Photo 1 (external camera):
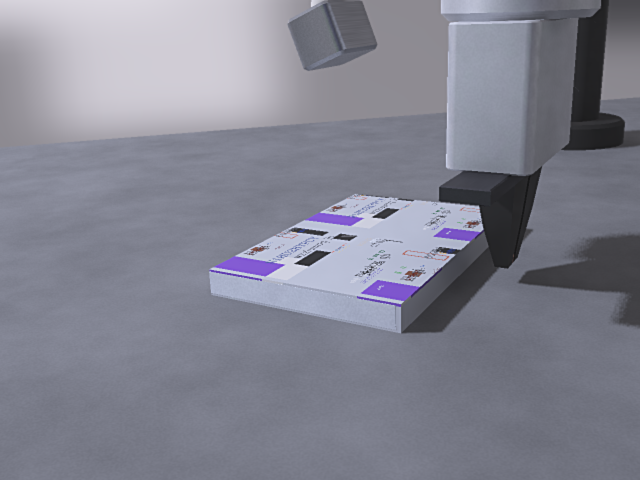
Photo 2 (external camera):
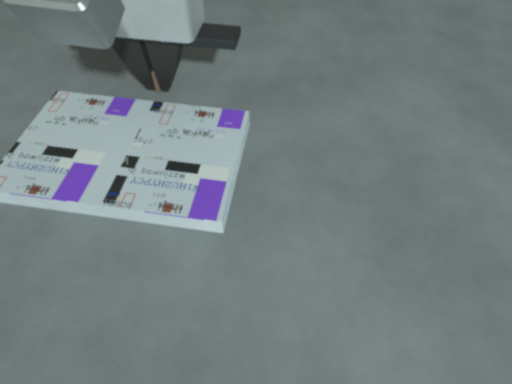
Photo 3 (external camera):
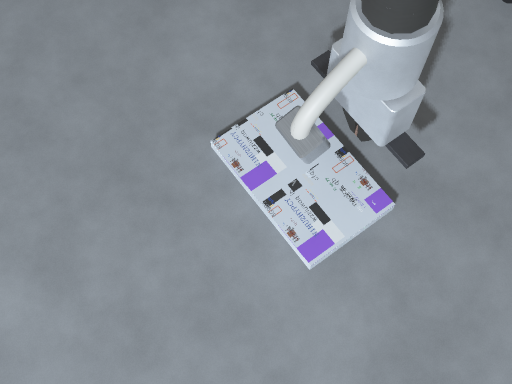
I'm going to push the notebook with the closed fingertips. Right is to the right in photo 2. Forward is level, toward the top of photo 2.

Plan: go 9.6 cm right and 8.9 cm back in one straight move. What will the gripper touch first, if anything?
The notebook
